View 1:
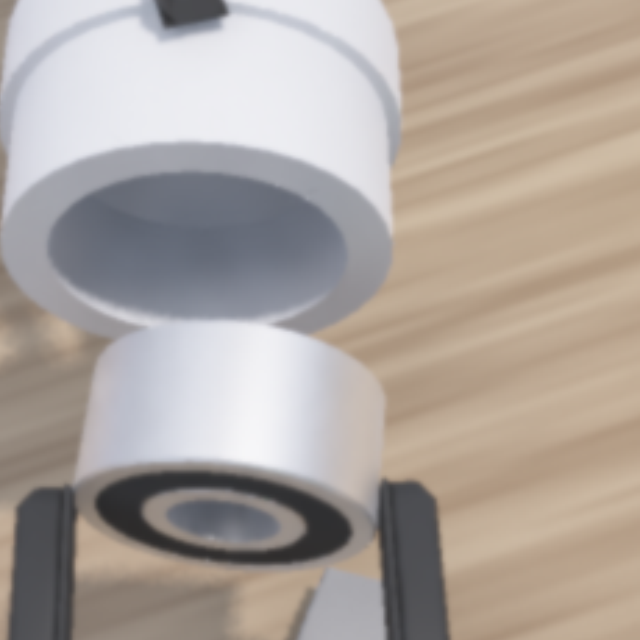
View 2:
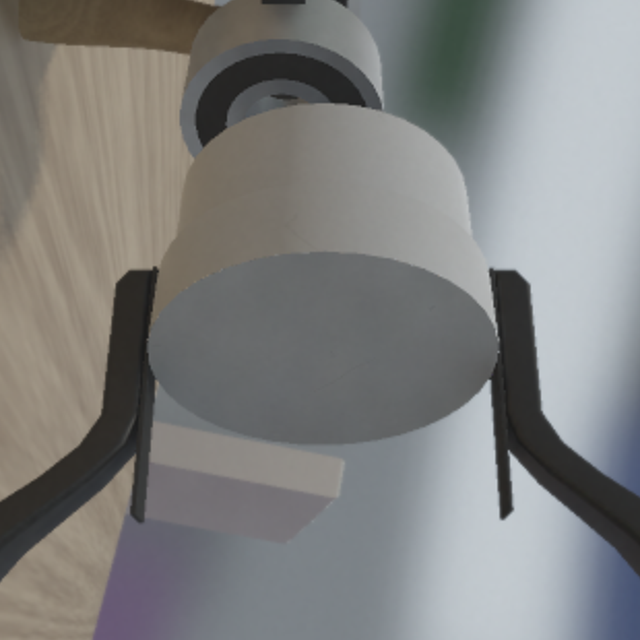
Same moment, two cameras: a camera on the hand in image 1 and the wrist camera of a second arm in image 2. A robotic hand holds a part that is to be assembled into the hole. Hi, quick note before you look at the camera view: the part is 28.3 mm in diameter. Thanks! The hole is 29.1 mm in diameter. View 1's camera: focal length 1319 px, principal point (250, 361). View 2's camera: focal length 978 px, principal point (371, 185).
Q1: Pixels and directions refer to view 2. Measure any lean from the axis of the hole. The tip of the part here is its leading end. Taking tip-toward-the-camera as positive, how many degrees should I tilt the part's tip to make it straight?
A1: -6 degrees

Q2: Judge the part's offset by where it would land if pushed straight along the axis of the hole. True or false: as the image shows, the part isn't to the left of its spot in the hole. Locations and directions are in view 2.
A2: False

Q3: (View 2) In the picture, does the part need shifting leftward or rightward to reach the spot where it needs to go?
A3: It needs shifting rightward.

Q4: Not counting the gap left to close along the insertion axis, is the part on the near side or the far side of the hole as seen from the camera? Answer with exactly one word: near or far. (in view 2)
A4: near
